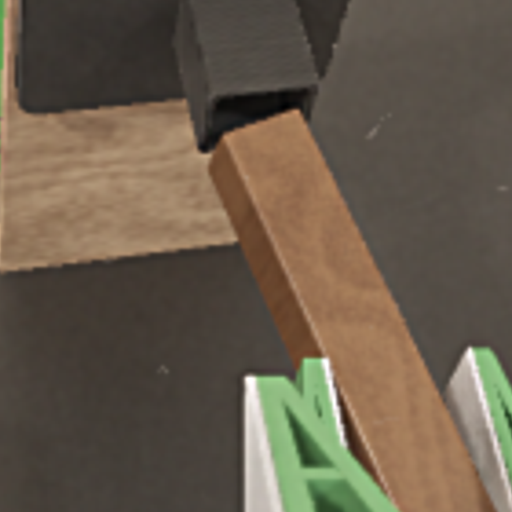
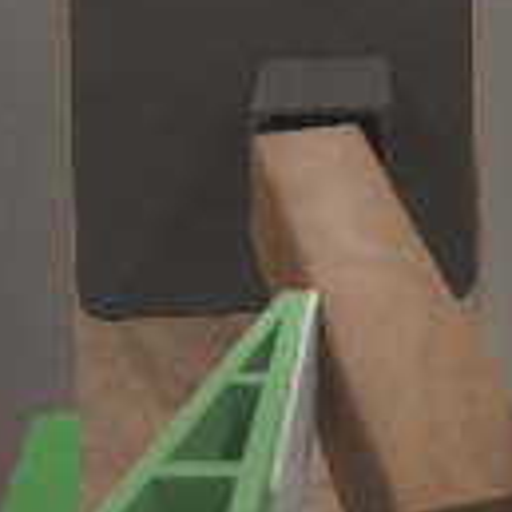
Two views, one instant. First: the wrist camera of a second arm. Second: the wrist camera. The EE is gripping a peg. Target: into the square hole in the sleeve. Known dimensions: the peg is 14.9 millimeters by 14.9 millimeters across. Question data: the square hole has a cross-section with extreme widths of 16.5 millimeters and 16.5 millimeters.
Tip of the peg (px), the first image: [252, 139]
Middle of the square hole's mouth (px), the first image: [258, 119]
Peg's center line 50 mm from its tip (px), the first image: [391, 435]
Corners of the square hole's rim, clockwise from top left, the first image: [218, 99], [311, 88], [296, 139], [207, 149]
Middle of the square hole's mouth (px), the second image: [322, 175]
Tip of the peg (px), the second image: [305, 181]
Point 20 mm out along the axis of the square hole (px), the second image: [320, 235]
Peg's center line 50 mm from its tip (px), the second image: [411, 425]
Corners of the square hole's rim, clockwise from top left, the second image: [262, 119], [380, 114], [382, 231], [264, 237]
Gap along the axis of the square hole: 4.1 mm
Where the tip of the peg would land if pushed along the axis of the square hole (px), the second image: [306, 170]
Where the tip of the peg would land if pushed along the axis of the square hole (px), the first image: [246, 118]

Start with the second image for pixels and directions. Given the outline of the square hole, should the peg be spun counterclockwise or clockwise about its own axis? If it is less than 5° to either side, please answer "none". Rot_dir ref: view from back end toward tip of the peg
none

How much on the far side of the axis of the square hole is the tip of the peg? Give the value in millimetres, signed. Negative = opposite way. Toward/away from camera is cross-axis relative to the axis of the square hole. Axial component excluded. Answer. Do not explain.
-0.8

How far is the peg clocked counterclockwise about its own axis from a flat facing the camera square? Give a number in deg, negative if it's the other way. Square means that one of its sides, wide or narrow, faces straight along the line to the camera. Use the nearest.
-23

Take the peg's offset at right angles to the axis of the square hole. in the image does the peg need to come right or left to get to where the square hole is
right

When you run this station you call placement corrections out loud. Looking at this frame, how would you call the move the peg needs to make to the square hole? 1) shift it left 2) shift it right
2

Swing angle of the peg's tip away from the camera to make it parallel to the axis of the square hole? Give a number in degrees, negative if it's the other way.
7

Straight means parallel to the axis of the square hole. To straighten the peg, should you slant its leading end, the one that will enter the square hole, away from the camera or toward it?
away

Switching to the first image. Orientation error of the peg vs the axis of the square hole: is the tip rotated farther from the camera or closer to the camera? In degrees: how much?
Closer, 11°

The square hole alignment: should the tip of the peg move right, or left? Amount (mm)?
Right, 1.9 mm

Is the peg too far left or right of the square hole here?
left
